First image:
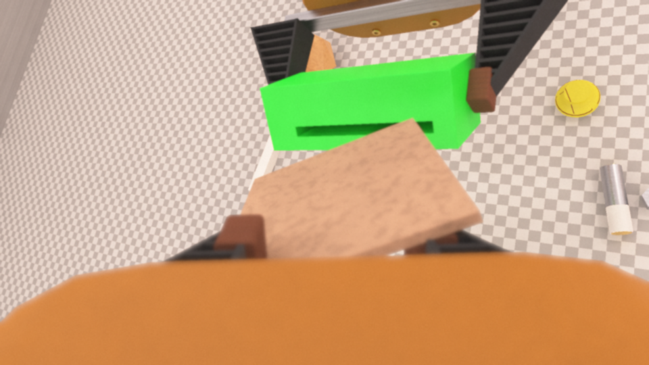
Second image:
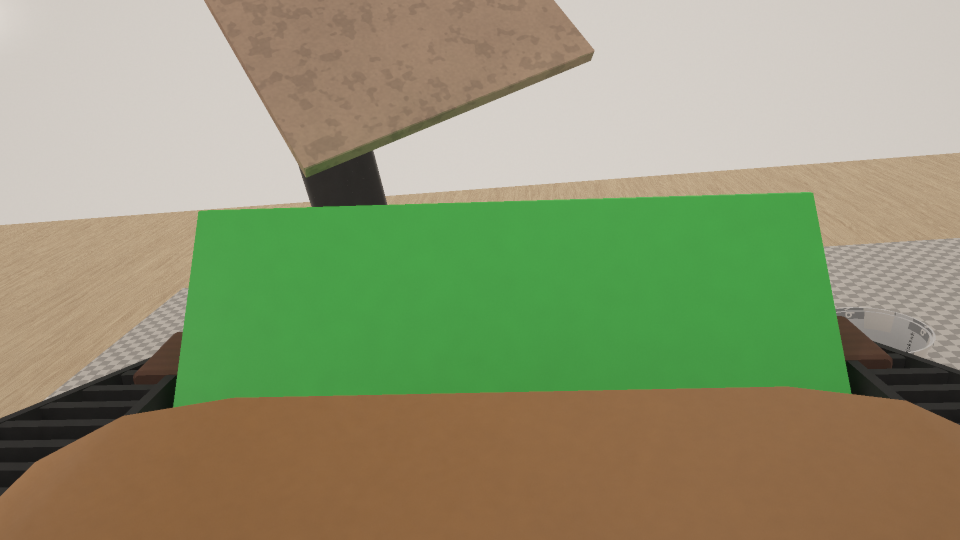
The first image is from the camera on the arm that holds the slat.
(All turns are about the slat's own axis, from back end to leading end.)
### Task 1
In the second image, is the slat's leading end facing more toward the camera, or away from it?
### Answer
Toward
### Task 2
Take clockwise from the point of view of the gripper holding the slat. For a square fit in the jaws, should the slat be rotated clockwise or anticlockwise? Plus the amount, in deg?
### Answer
20° clockwise
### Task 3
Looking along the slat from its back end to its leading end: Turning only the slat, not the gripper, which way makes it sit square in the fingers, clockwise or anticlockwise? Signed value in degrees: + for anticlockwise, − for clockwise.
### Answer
-20
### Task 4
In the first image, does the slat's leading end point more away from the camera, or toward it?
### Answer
Away
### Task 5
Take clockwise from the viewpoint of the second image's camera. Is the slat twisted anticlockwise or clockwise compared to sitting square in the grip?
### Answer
Clockwise
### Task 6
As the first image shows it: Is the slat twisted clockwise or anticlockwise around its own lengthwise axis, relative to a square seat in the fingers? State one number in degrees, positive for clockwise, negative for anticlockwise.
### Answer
-20
